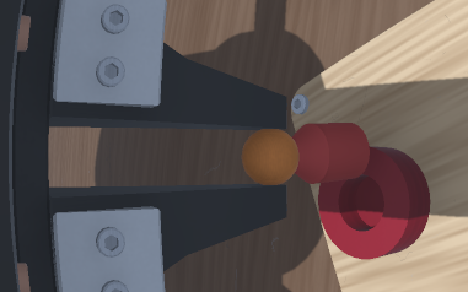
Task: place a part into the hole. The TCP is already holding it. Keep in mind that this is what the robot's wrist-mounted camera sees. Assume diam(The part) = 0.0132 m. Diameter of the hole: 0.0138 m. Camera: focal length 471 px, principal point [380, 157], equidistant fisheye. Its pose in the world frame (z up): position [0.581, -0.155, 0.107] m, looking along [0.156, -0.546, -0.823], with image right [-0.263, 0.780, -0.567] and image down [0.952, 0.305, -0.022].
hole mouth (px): [360, 202]
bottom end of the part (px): [351, 150]
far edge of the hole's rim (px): [338, 202]
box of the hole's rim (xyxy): [338, 174, 384, 231]
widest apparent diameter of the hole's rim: 57 px
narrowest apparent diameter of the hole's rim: 45 px
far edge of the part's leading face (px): [334, 151]
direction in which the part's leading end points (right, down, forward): [0.69, -0.07, 0.72]
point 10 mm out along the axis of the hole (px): [333, 205]
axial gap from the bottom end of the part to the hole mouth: 3.1 mm
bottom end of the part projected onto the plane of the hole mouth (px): [359, 151]
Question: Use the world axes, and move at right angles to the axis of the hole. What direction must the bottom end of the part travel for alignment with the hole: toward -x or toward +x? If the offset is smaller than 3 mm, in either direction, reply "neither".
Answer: +x
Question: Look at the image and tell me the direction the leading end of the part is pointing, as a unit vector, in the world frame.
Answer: [-0.13, 0.13, -0.98]
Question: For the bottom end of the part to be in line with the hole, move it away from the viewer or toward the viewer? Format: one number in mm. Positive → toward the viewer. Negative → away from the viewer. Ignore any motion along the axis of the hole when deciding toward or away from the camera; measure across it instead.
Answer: 0.0
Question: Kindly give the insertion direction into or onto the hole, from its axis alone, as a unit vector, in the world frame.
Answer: [0.00, 0.00, -1.00]
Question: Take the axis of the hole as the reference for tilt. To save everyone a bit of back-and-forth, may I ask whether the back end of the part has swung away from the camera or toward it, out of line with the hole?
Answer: Away
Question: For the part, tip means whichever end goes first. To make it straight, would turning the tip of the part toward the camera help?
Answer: No
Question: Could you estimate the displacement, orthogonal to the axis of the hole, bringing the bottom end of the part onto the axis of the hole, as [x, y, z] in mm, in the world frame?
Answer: [11.7, 4.3, 0.0]
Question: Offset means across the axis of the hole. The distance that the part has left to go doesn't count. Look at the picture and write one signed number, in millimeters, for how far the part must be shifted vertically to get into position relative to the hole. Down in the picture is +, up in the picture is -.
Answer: +12.5 mm
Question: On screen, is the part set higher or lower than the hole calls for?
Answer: higher
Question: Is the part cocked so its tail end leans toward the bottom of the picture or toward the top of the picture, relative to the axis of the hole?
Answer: down
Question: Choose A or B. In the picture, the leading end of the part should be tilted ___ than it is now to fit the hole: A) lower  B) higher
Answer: A
